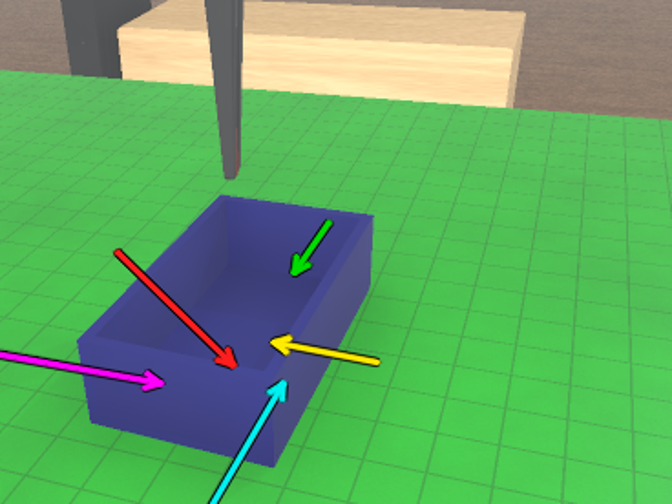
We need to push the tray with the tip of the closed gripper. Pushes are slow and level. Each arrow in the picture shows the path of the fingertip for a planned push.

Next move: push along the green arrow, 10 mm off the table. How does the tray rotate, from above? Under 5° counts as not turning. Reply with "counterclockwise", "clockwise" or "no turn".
no turn
